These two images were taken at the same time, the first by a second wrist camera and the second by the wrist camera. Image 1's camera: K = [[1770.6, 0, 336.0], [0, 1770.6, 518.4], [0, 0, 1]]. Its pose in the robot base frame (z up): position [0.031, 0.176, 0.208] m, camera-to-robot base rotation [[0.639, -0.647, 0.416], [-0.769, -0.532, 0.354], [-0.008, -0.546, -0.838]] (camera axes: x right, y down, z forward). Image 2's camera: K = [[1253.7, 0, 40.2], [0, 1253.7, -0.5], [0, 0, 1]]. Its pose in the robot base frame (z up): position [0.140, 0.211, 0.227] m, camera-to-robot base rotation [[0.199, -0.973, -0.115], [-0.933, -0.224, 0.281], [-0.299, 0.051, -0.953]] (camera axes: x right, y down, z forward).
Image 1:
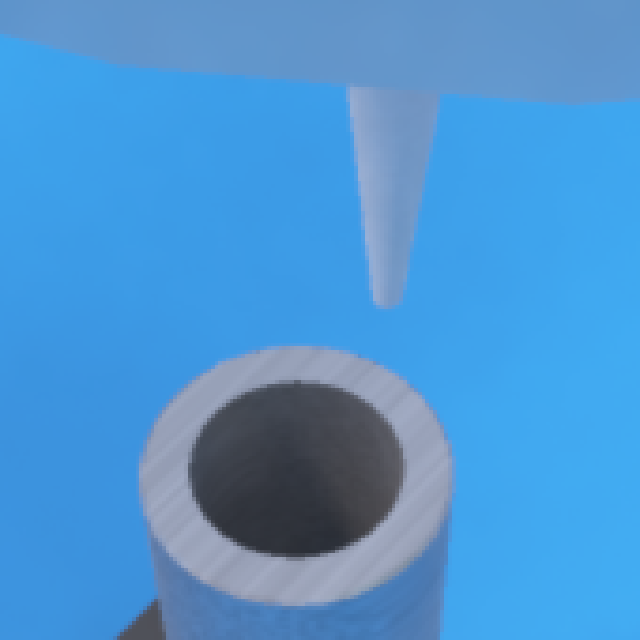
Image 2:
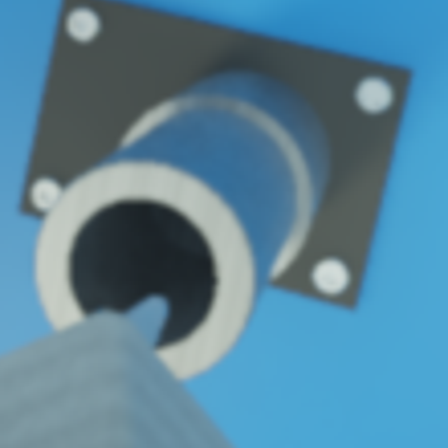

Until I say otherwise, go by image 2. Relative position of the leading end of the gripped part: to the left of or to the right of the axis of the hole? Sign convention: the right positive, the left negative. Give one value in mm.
6.7
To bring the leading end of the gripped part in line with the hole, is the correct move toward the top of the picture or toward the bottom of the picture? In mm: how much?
down, 3.1 mm
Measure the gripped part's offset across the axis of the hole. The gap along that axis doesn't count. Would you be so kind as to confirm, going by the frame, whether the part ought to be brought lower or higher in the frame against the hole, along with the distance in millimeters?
Lower, 3.1 mm
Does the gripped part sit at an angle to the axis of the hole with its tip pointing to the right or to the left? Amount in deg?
0°
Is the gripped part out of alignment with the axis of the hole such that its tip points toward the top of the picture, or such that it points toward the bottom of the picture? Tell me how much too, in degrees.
down, 1°
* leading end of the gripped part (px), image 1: x=387, y=296
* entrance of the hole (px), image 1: x=296, y=466
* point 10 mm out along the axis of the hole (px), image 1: x=293, y=395
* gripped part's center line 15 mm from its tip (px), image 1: x=392, y=146
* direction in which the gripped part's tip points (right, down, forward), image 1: [0.00, 0.57, 0.82]
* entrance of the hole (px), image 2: x=141, y=273
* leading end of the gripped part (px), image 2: x=156, y=307
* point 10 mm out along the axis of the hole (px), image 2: x=121, y=297
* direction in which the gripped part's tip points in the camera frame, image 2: [0.30, -0.03, 0.95]
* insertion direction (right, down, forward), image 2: [0.30, -0.05, 0.95]
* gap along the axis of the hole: 22.6 mm
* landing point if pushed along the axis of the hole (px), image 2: x=197, y=252
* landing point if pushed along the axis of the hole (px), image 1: x=383, y=470
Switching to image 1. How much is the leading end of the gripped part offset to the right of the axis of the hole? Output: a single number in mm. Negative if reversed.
7.3
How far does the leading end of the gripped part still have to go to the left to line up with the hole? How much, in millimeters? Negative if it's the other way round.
7.3
